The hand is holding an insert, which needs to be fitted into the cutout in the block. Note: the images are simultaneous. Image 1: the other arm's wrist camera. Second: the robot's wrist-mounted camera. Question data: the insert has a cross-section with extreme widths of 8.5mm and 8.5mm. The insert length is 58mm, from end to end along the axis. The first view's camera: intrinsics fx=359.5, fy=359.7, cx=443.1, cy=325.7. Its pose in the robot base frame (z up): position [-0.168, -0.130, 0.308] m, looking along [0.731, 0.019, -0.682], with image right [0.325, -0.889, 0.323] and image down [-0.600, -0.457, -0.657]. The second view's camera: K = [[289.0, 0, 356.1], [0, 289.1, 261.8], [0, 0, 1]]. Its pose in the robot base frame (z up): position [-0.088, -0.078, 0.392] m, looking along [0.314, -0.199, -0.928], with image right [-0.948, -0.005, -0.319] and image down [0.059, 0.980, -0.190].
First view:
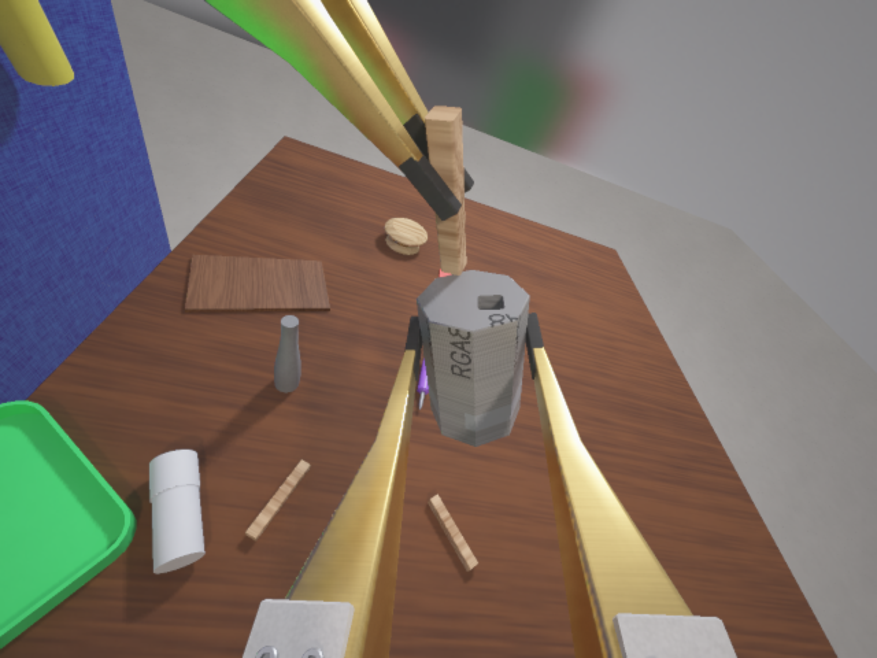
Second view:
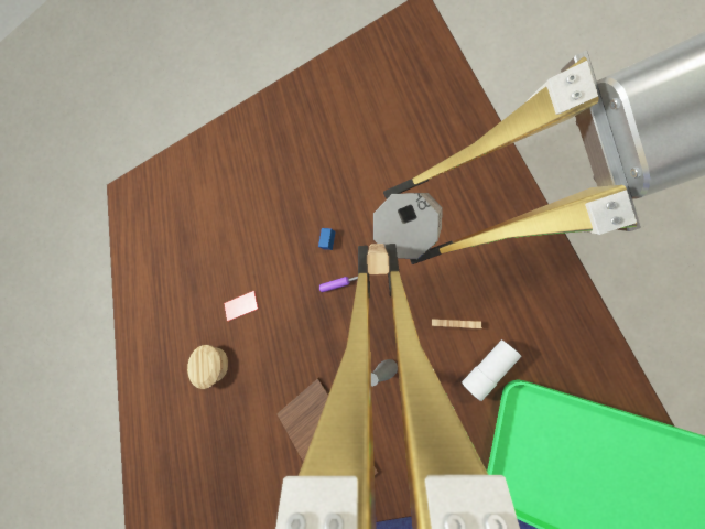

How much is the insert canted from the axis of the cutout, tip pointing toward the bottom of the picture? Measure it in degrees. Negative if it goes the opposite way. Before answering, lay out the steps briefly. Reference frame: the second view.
Tip at (377, 250)
50 mm back along its center line: (377, 261)
If it were straight, that would be at (350, 272)
The difference has a component of 12.4 px toward the top of the picture
At about 2.19 px/mm, that's 12.4 / 2.19 = 5.7 mm
Its rear end leans asin(5.7 / 50) = 7° that way, so its tip points toward the bottom of the picture
Final answer: 7

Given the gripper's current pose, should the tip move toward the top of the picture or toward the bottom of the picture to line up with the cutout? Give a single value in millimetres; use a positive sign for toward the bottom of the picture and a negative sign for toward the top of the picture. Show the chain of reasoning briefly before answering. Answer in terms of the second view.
Tip at (377, 250), cutout at (407, 214)
Gap along the axis ≈ 1.5 mm
Pushed straight in, it lands at (377, 250)
Its miss has a component of 37.4 px toward the bottom of the picture
Scale that way ≈ 1.68 px/mm
Offset = 37.4 / 1.68 = 22.3 mm
Final answer: -22.3

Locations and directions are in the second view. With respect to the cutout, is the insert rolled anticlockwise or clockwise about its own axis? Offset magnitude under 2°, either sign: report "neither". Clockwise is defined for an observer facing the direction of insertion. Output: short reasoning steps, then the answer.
Across its tip, its midline runs from (370, 251) to (384, 250)
Matched to the cutout, that would run from (370, 253) to (383, 248)
So it's rolled about 19° clockwise
Final answer: clockwise

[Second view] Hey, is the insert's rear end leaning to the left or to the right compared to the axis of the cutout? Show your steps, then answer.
Tip at (377, 250)
50 mm back along its center line: (377, 261)
If it were straight, that would be at (350, 272)
The difference has a component of 26.3 px to the right
At about 2.18 px/mm, that's 26.3 / 2.18 = 12.1 mm
Its rear end leans asin(12.1 / 50) = 14° that way, so its tip points to the left
Final answer: right
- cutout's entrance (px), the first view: (490, 302)
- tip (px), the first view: (453, 266)
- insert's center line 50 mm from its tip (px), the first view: (445, 141)
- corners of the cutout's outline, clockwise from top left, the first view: (477, 295), (502, 294), (505, 309), (477, 310)
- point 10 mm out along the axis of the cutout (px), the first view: (491, 277)
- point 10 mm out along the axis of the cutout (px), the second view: (404, 215)
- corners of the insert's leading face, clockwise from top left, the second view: (369, 244), (383, 243), (384, 257), (370, 258)
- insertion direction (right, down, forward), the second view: [0.31, -0.23, 0.92]
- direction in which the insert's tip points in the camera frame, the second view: [0.06, -0.13, 0.99]
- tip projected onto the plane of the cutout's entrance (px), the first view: (454, 269)

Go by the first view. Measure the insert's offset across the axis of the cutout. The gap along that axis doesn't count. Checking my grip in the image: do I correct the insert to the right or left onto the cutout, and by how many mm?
Right, 13.5 mm

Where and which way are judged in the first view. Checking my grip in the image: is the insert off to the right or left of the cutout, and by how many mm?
Left, 13.5 mm
